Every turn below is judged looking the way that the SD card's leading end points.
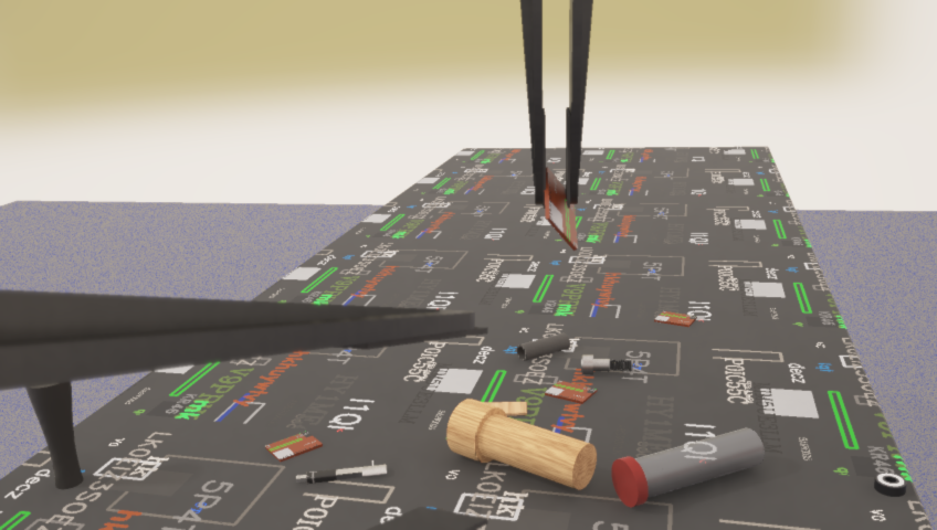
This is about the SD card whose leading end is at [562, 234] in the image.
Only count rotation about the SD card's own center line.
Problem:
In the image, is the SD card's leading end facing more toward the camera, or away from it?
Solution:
toward
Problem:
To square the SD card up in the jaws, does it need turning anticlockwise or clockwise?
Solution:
anticlockwise
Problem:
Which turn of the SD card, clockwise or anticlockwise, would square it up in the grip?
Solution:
anticlockwise
